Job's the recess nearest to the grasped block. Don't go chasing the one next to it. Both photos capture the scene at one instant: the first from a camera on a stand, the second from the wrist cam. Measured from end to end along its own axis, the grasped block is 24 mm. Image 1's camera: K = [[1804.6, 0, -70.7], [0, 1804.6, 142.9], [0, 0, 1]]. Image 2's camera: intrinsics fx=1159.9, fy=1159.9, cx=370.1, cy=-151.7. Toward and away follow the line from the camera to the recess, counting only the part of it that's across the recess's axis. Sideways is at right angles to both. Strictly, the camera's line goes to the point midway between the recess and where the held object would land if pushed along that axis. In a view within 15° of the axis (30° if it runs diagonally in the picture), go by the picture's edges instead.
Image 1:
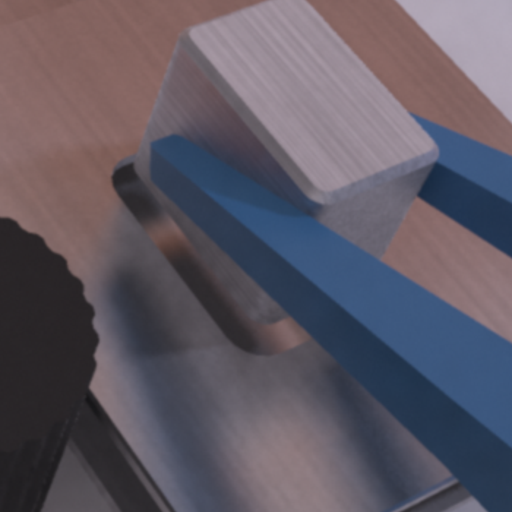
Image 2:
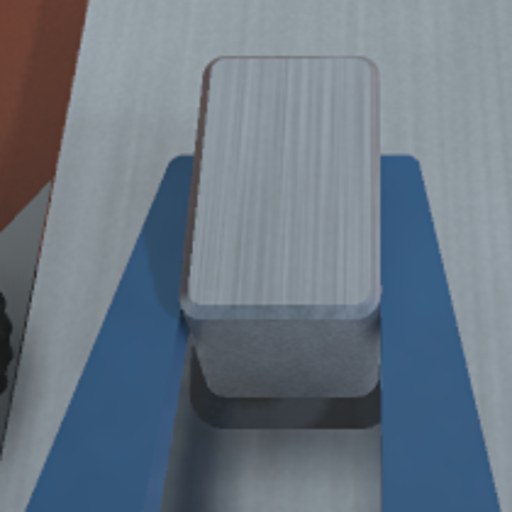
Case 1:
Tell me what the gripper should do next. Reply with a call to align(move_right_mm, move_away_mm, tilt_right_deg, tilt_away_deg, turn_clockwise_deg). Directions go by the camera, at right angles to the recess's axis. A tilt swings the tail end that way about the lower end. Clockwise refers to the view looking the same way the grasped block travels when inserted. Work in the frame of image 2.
align(0.1, -0.1, 0, 0, 0)
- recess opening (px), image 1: (246, 232)
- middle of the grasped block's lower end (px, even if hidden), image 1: (249, 222)
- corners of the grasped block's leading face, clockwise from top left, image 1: (134, 167), (241, 127), (366, 278), (257, 325)
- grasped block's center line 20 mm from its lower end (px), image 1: (298, 113)
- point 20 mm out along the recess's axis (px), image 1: (294, 125)
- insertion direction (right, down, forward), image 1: [-0.14, 0.64, 0.75]
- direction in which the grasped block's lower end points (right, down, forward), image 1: [-0.14, 0.64, 0.75]
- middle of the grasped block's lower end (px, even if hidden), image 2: (297, 270)
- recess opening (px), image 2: (299, 278)
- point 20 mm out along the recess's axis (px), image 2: (290, 201)
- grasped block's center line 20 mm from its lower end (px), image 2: (287, 191)
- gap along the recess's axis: 2.0 mm
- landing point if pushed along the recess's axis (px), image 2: (298, 277)
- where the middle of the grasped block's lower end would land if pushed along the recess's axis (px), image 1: (244, 232)
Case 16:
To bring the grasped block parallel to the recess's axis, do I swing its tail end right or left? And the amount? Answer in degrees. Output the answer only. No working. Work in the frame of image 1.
0°
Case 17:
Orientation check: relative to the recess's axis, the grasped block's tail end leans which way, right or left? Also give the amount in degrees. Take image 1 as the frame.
0°
